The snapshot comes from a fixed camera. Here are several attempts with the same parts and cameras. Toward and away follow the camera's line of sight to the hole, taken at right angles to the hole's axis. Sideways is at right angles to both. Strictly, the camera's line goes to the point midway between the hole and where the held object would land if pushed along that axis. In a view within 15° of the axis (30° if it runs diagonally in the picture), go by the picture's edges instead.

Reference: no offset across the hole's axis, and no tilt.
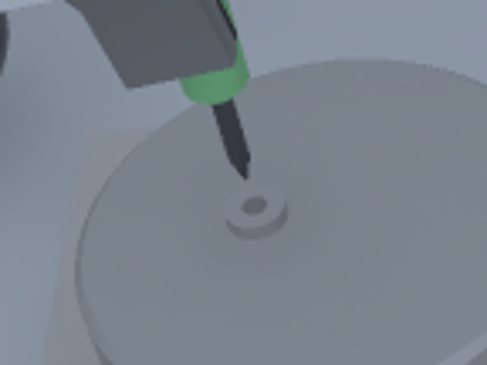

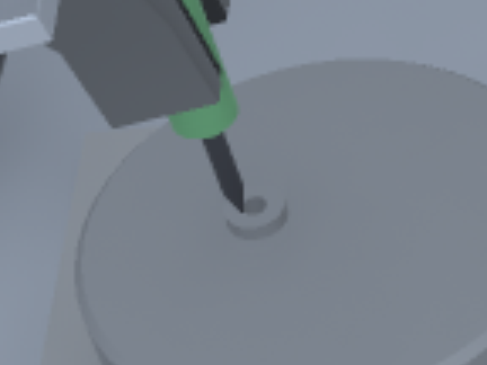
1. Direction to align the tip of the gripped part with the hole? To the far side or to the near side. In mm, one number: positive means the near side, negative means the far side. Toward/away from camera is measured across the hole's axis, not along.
-7
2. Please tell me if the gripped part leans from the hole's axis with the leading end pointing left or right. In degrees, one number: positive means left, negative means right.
-3
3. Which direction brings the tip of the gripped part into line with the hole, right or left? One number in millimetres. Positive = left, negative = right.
-3
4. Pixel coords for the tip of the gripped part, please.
(242, 212)
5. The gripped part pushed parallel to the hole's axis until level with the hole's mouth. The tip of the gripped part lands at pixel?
(248, 231)
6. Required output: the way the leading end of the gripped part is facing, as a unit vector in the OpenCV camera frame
[0.11, 0.69, 0.72]

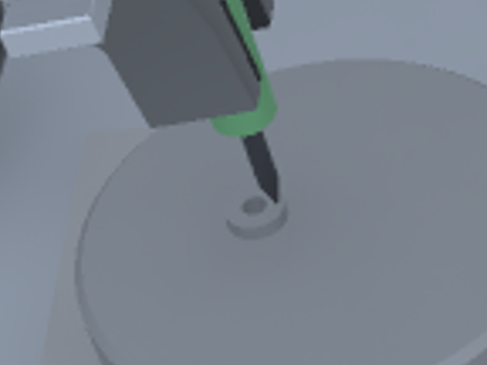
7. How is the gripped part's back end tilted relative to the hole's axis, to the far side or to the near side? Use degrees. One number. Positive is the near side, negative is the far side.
+3
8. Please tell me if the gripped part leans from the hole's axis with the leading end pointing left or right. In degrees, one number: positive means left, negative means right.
-2
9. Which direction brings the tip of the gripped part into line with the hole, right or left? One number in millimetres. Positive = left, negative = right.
+5
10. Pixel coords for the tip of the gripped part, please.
(276, 202)
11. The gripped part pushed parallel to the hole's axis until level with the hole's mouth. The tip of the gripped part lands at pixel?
(276, 203)
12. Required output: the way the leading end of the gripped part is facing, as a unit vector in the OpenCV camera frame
[0.09, 0.65, 0.76]
